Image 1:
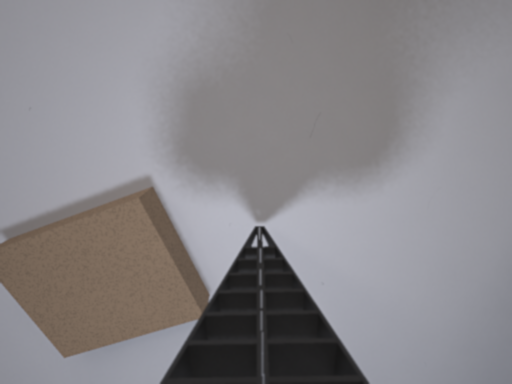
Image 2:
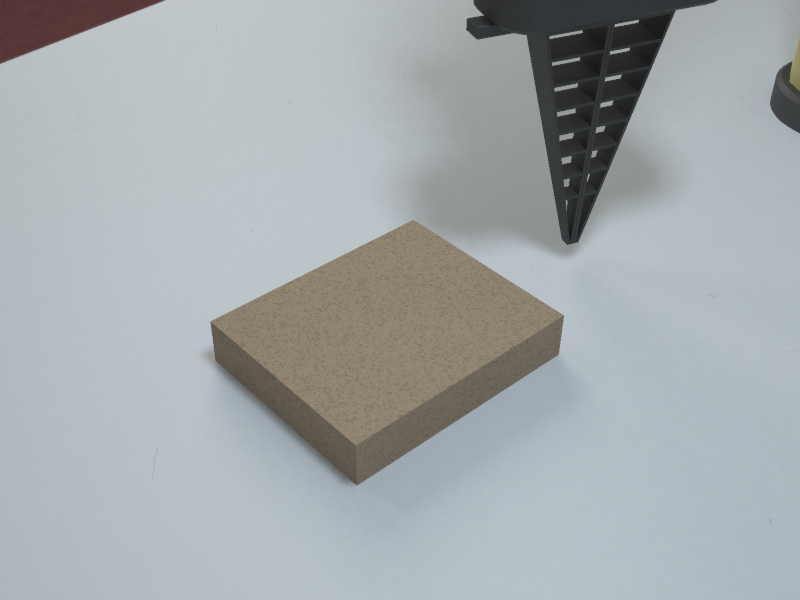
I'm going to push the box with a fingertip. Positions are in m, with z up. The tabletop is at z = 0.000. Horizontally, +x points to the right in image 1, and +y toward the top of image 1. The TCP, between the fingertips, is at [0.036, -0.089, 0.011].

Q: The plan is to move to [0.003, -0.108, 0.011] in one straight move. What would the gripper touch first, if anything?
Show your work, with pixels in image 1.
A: Path of the gripper's tip: [259, 229] to [214, 251]
Height above the table: 0.011 m to 0.011 m
Nothing is in the way.
Answer: Nothing
